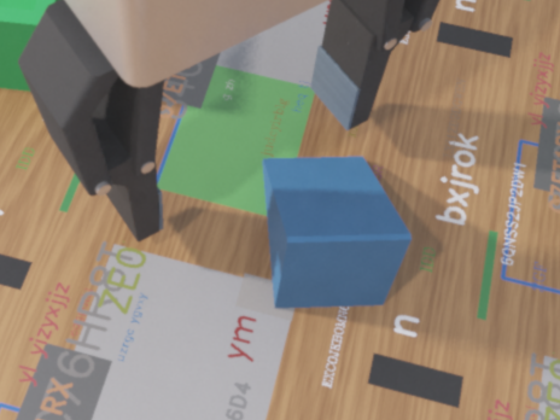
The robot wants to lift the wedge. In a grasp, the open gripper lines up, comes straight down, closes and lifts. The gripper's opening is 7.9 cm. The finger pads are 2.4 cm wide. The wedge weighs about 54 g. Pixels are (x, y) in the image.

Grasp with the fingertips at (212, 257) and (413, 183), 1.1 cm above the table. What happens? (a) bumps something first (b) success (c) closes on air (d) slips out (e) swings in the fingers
b
